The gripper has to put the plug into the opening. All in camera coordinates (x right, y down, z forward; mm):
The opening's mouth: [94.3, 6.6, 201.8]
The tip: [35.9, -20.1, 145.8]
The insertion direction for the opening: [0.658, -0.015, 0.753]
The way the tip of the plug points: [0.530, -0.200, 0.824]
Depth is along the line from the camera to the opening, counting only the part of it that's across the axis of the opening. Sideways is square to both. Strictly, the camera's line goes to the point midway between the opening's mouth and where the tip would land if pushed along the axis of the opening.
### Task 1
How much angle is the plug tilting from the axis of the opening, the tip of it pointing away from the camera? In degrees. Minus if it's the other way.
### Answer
9

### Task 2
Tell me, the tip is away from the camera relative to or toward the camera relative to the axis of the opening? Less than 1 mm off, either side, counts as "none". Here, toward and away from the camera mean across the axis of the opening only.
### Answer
Away

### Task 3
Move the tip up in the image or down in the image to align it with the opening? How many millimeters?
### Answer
Down, 27.5 mm

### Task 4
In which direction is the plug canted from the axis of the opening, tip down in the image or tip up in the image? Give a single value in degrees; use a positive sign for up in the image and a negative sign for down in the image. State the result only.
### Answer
10
